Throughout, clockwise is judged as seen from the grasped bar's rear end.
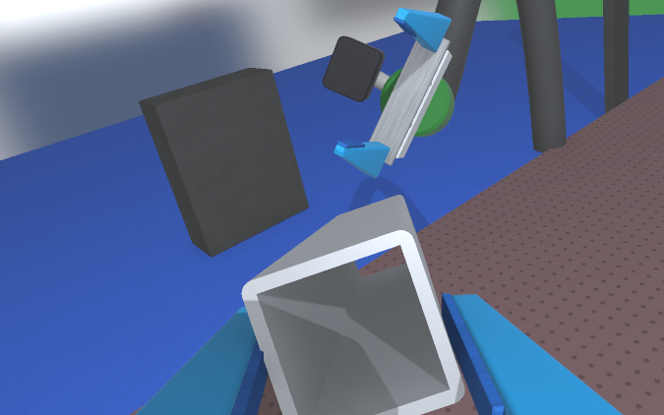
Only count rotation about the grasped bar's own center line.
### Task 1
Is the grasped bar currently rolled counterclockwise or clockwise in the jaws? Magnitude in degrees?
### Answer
17° counterclockwise
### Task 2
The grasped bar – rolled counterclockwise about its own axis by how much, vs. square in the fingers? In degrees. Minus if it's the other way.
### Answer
17
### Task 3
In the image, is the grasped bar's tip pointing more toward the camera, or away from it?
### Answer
away
